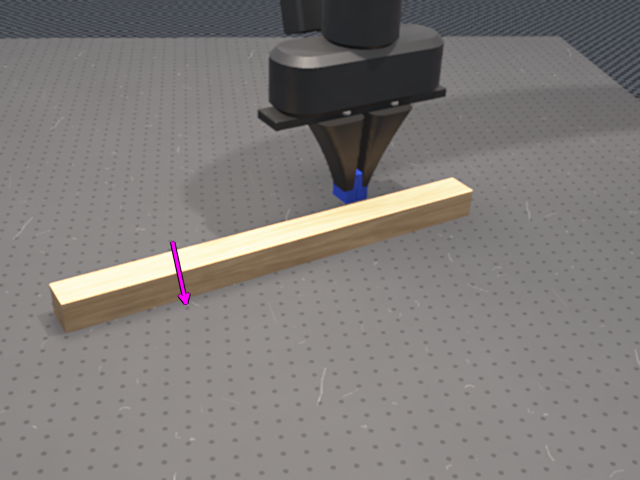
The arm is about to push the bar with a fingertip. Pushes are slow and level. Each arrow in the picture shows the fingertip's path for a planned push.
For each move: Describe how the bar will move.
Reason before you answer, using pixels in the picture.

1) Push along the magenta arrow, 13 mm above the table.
Center of mass: (284, 245)
Path: (172, 242) to (185, 302)
Looking along the push, its line passes 63 mm right of the center of mass.
Pushing on the right turns it counterclockwise.
Answer: It slides, and turns counterclockwise by about 20° (seen from above).
